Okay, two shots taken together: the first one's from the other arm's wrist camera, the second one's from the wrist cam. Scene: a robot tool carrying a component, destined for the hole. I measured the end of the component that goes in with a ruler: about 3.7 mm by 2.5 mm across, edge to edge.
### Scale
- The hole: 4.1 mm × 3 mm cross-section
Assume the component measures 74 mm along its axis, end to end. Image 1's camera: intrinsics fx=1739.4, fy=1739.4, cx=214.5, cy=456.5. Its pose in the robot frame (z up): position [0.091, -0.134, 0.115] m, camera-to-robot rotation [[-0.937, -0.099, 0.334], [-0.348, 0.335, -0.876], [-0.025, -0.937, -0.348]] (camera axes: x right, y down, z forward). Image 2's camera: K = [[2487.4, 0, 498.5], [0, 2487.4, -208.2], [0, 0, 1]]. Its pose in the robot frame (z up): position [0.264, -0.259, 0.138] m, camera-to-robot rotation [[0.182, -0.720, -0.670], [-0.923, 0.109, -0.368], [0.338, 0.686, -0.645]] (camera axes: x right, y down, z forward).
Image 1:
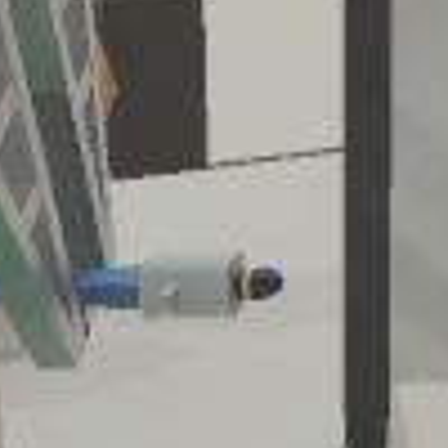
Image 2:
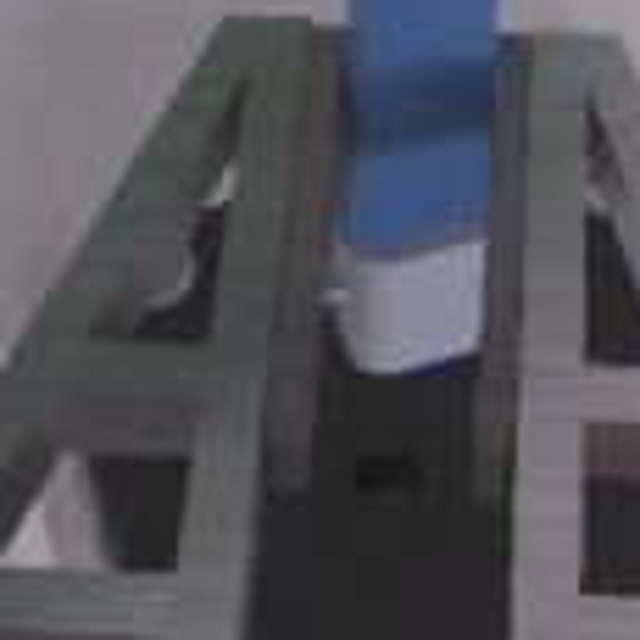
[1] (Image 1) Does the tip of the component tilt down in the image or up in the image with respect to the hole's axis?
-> up

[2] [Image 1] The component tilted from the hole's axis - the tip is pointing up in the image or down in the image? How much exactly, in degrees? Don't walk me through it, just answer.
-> up, 5°
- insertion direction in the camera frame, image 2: [-0.18, 0.72, 0.67]
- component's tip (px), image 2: (416, 366)
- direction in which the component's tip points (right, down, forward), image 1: [0.97, 0.00, -0.23]

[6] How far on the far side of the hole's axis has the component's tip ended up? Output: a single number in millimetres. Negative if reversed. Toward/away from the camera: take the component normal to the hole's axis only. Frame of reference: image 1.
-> 0.0
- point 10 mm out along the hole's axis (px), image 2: (413, 382)
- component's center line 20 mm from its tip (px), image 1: (99, 287)
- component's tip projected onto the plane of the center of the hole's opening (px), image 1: (386, 290)

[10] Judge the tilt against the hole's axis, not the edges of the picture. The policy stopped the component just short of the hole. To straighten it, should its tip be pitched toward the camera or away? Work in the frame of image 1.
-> Its tip should be pitched toward the camera.

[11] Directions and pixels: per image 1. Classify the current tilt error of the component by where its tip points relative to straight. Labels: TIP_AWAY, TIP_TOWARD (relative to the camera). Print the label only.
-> TIP_AWAY
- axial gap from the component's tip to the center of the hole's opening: 11.4 mm

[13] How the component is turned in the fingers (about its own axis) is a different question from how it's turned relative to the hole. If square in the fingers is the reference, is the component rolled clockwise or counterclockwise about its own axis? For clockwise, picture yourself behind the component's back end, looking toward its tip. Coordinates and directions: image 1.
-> counterclockwise
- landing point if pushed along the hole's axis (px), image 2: (385, 475)
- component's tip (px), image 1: (281, 282)
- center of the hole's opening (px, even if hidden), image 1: (386, 288)
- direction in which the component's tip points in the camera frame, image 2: [-0.03, 0.73, 0.68]
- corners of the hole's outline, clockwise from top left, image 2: (346, 462), (411, 448), (427, 491), (361, 506)
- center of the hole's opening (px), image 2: (386, 477)
